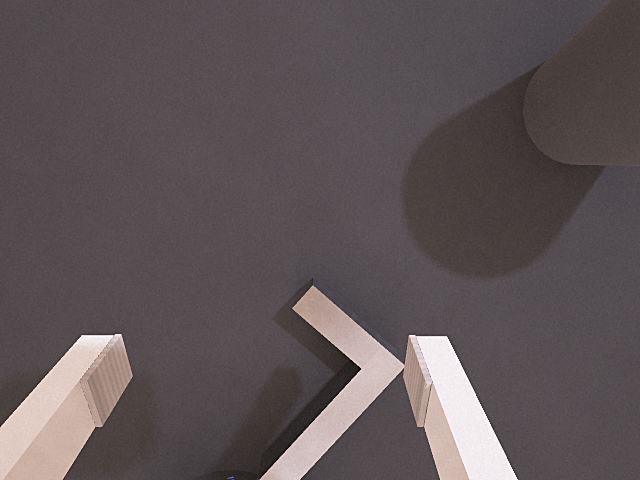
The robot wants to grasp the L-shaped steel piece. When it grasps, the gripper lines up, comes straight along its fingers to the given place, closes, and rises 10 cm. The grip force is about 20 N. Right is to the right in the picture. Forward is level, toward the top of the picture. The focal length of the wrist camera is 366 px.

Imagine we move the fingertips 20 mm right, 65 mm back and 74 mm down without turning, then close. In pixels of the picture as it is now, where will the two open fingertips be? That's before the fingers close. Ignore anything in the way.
(243, 418) and (405, 418)

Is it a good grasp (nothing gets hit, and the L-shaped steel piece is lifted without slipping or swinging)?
Yes.

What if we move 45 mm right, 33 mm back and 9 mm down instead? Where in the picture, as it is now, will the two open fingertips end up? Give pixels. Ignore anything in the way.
(279, 438) and (528, 438)

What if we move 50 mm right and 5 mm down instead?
(291, 347) and (554, 348)
